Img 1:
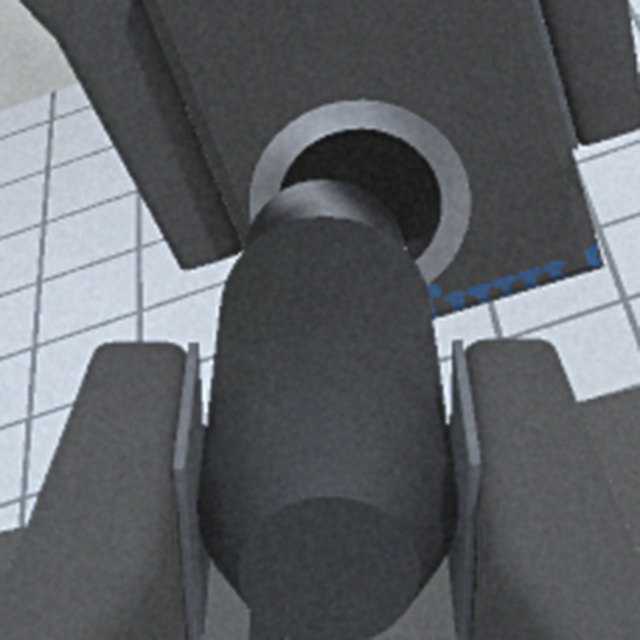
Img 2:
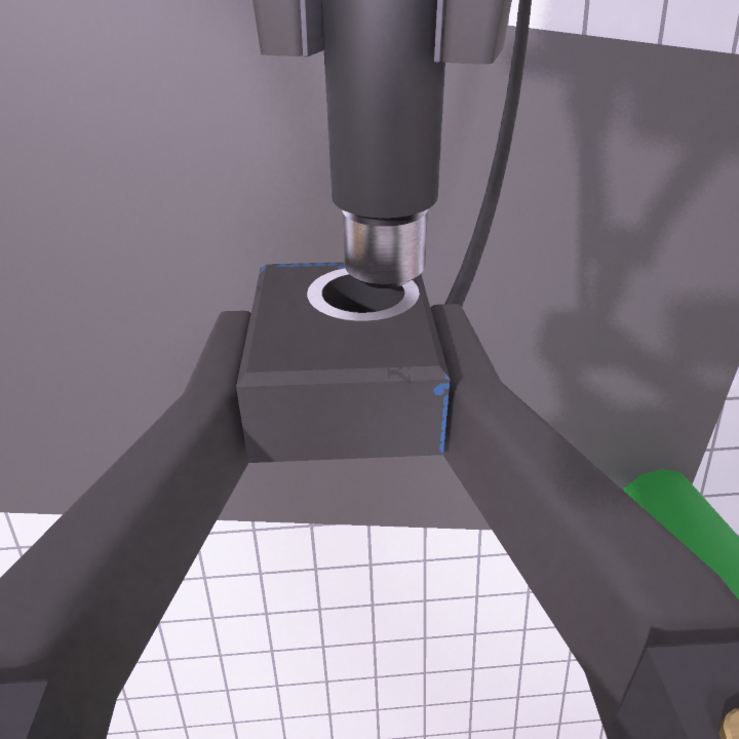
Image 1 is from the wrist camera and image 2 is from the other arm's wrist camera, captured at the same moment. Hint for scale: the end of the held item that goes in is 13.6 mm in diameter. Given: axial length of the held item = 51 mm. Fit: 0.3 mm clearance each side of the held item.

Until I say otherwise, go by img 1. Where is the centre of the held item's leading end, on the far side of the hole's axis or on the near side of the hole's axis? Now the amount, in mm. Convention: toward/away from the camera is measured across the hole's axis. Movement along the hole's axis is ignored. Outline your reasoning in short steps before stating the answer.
Img 1: tip at (324, 247), hole at (360, 206)
Img 2: tip at (384, 274), hole at (363, 291)
Let g be the gap along the axis, d the offset away from img 1's camera, and s the offset to the right in img 1
s ≈ -3.2 mm
In img 1 it looks 3.3 mm out along the axis: 0.4 g + 0.92 d + 0.02 s = 3.3
In img 2 it looks 2.9 mm out along the axis: 0.88 g + 0.46 d + 0.12 s = 2.9
Solving: g = 2.4 mm, d = 2.6 mm
So: Far side, 2.6 mm
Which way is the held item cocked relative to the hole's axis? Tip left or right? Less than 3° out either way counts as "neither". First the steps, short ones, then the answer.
Tip at (324, 247)
50 mm back along its center line: (329, 567)
If it were straight, that would be at (329, 595)
The difference has a component of 1.1 px right
At about 16.61 px/mm, that's 1.1 / 16.61 = 0.1 mm
Its back end leans asin(0.1 / 50) = 0° that way
So: neither
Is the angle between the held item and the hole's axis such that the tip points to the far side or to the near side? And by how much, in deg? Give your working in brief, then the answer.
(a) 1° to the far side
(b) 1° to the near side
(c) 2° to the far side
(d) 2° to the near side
Tip at (324, 247)
50 mm back along its center line: (329, 567)
If it were straight, that would be at (329, 595)
The difference has a component of 27.5 px to the near side
At about 13.41 px/mm, that's 27.5 / 13.41 = 2.1 mm
Its back end leans asin(2.1 / 50) = 2° that way, so its tip points to the far side
So: c
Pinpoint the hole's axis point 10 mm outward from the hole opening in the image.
(363, 256)
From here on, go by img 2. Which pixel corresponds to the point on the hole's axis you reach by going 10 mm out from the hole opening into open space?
(362, 237)
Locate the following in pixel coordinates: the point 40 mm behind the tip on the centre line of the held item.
(384, 5)
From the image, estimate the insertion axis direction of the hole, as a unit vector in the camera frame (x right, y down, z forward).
[0.00, 0.82, 0.57]
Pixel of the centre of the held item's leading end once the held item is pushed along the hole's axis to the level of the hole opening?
(384, 286)
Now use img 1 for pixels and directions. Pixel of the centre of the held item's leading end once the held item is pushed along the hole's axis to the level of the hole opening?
(324, 235)
